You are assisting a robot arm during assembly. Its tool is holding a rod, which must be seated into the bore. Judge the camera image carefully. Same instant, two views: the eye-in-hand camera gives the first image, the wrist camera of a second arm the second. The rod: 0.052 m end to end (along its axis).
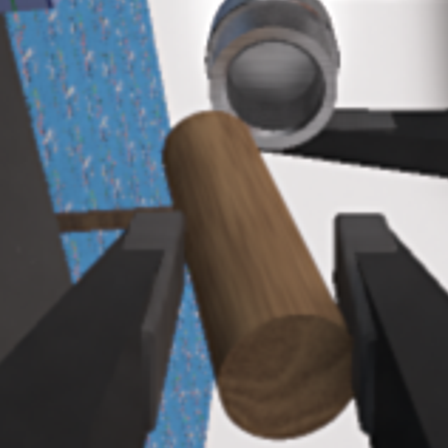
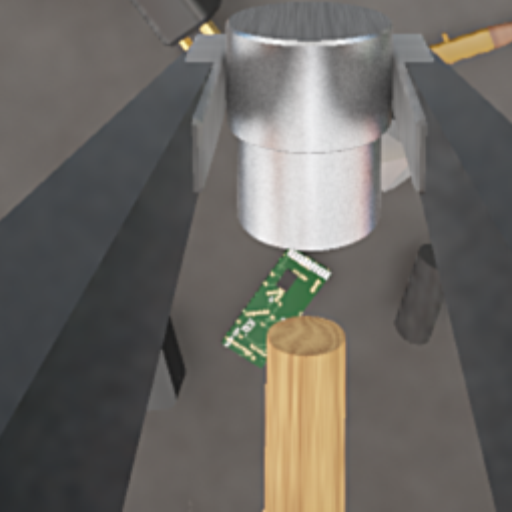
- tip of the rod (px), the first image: (208, 154)
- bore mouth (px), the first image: (273, 89)
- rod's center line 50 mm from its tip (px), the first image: (285, 364)
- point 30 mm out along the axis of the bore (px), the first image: (274, 162)
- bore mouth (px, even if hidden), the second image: (309, 208)
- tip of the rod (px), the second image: (306, 335)
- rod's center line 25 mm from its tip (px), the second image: (304, 490)
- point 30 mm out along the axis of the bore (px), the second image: (309, 385)
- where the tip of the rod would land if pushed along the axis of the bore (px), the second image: (306, 178)
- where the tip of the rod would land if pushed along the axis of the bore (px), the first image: (218, 85)

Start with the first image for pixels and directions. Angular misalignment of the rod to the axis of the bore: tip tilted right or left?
left

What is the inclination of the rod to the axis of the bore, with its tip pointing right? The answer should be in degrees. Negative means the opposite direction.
-11

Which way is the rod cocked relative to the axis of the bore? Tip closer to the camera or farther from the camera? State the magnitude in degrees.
farther, 1°

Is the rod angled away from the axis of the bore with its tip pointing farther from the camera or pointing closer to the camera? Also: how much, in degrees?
farther, 1°

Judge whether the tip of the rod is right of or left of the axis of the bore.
left

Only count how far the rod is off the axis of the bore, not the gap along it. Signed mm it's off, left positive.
9.5 mm
